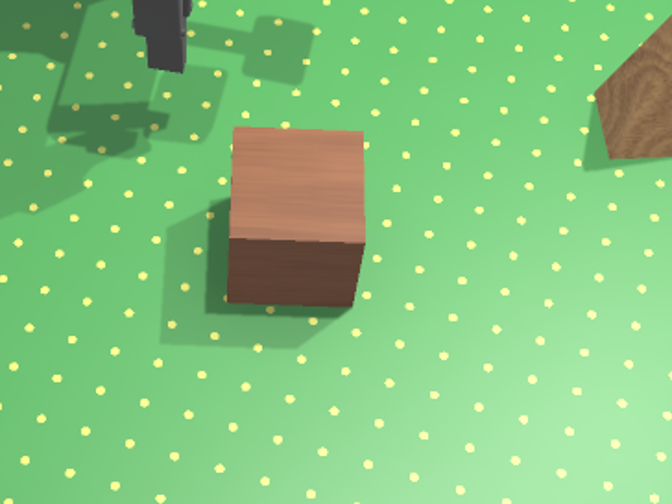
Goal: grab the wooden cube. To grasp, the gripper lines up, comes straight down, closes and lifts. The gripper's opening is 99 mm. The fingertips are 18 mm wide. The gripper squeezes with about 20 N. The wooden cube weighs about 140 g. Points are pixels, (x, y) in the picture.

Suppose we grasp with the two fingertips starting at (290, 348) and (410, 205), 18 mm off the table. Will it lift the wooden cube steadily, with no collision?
No
